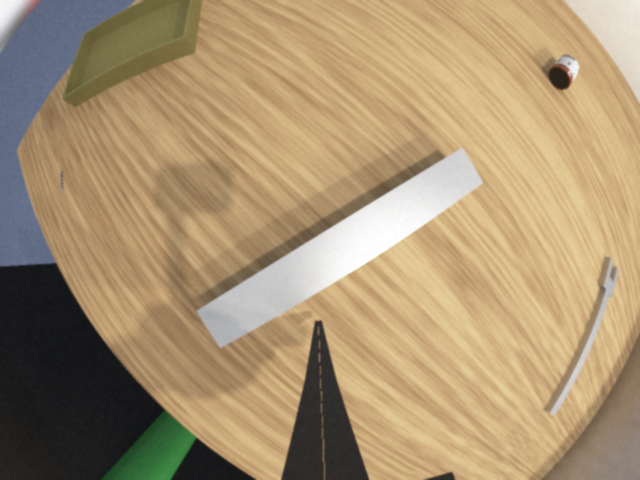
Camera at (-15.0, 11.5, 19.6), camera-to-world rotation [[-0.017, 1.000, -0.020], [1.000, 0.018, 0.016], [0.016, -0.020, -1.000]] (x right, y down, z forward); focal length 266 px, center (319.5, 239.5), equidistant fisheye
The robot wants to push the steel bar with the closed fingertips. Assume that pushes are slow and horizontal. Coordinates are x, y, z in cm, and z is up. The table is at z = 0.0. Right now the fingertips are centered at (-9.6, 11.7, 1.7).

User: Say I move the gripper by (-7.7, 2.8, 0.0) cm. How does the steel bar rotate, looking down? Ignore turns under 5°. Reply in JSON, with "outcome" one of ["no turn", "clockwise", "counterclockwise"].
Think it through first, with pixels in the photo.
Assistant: The push goes from (318, 322) to (361, 211).
In the photo, it goes mostly up.
The center of mass is at (346, 244).
The push's line passes through the center of mass.
Pushing up, through the center of mass, slides it with almost no turn.
Answer: {"outcome": "no turn"}
